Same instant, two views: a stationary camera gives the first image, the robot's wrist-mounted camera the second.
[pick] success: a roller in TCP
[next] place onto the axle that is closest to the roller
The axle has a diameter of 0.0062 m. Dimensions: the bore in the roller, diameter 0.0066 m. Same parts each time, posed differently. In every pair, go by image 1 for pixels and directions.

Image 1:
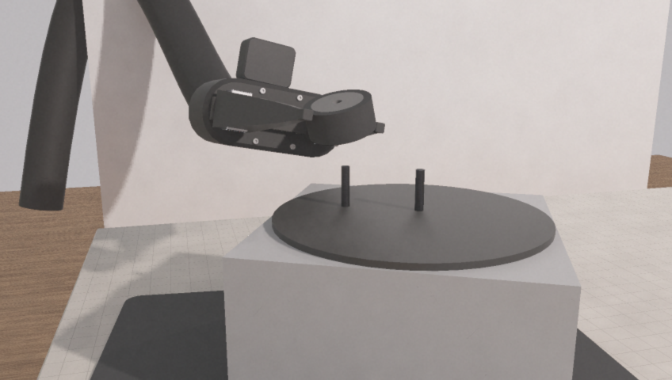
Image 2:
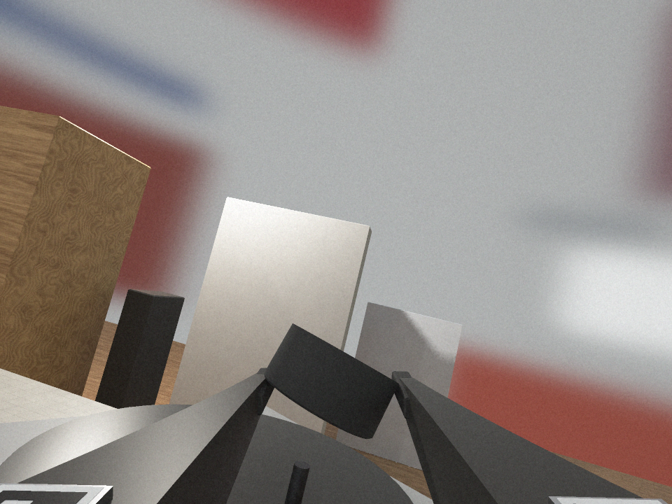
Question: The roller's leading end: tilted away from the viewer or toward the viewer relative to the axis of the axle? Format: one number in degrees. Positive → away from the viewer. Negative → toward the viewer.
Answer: 14
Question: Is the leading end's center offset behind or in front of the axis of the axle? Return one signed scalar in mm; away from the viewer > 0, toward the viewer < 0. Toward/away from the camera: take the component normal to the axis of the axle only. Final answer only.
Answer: 3.3
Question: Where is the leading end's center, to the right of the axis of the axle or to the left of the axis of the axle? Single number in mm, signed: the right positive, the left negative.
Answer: -1.7
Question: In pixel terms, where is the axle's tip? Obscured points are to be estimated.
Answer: (345, 166)
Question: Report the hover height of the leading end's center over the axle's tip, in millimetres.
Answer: 23.8 mm

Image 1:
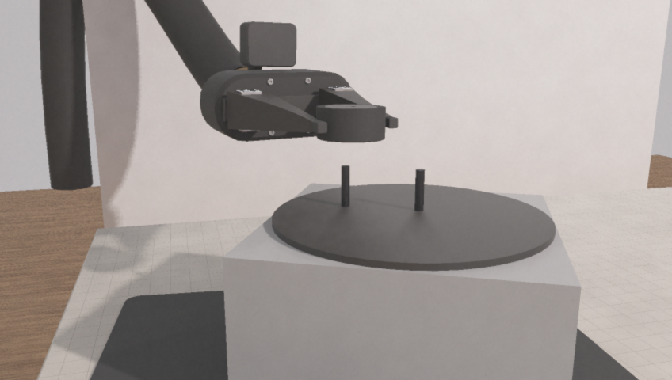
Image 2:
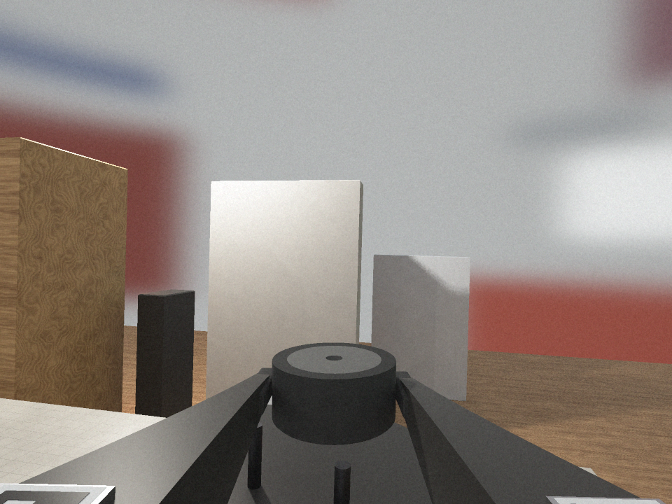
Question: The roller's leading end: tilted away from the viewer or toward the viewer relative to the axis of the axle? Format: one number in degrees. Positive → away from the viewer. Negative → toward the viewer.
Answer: -2
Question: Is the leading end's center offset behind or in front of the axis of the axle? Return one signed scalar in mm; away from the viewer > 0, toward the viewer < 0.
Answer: 1.5
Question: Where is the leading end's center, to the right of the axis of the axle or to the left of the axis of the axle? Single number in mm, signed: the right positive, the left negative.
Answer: 3.6
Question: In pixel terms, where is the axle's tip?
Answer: (345, 166)
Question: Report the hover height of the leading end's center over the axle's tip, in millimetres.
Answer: 19.2 mm

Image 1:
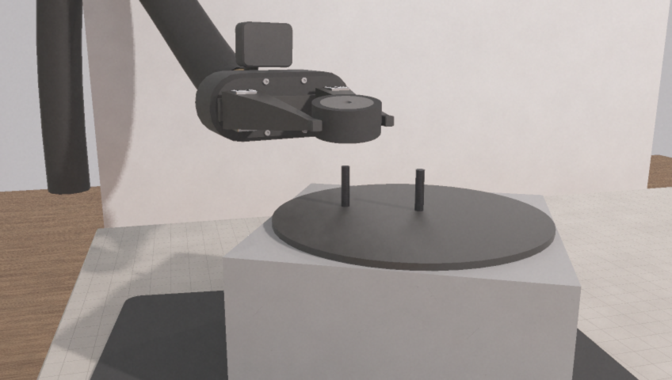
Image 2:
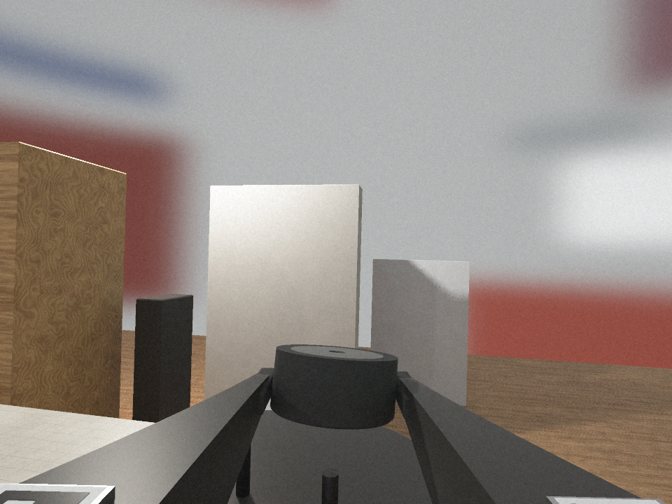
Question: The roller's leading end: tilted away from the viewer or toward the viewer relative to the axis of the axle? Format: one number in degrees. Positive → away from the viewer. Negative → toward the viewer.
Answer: 9
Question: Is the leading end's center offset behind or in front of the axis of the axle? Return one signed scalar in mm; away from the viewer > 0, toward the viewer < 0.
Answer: -1.0
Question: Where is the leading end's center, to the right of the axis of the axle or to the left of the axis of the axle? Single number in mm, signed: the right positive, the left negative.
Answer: 0.6
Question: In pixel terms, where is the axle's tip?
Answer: (345, 166)
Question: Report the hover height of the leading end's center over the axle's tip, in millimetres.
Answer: 23.0 mm

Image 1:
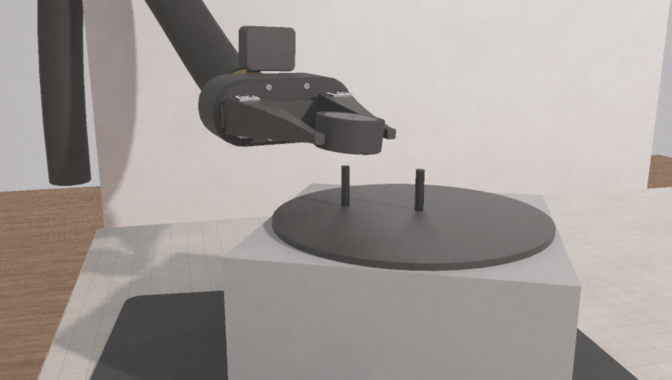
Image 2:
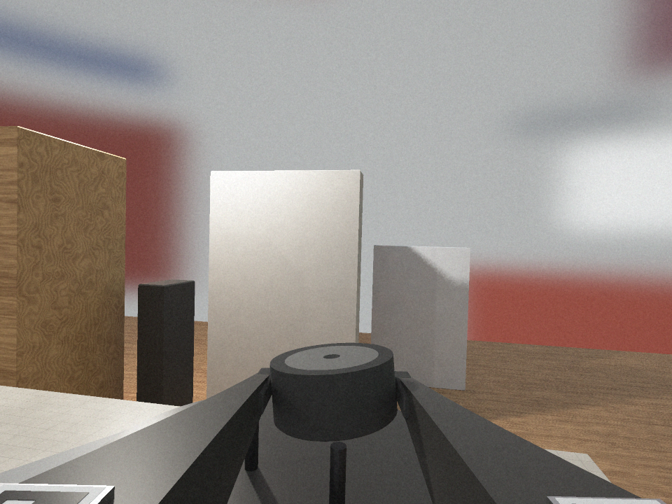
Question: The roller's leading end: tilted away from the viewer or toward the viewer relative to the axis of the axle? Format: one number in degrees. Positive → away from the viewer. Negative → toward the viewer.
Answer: 0
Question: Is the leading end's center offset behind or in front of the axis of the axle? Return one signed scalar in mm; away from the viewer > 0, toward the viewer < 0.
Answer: 0.7
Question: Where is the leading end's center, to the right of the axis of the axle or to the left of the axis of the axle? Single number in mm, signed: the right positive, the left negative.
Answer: 1.2
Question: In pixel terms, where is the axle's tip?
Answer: (345, 166)
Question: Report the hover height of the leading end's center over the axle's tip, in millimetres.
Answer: 12.6 mm

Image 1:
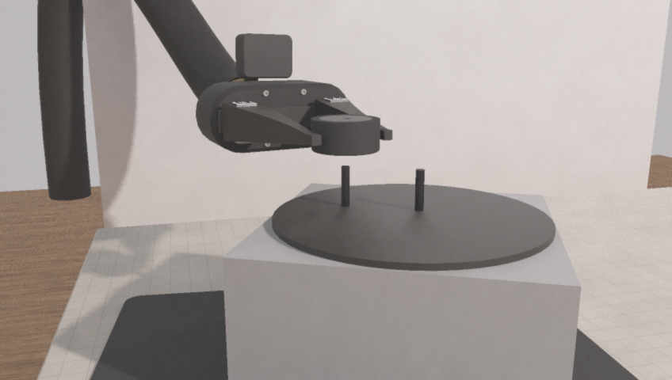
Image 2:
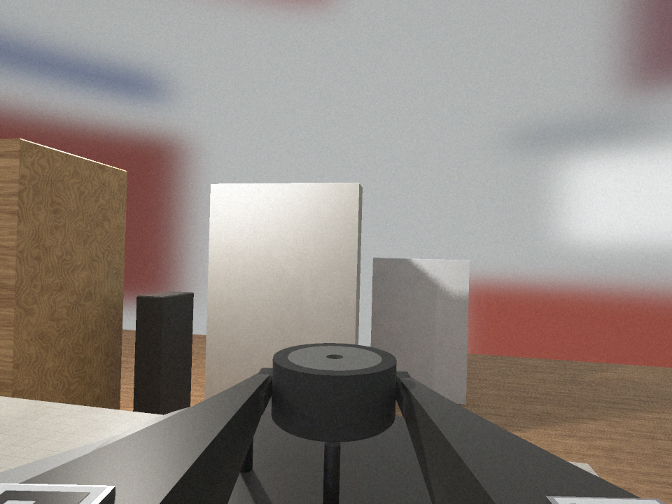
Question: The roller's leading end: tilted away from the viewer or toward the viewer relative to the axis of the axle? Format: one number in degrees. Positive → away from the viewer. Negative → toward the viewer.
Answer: 0
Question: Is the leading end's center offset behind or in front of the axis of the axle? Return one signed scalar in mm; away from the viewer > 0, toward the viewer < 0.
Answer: 0.0
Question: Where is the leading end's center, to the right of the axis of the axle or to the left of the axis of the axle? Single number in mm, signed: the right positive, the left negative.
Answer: 0.0
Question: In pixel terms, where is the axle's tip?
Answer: (345, 166)
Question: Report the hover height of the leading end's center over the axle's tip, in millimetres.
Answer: 11.3 mm
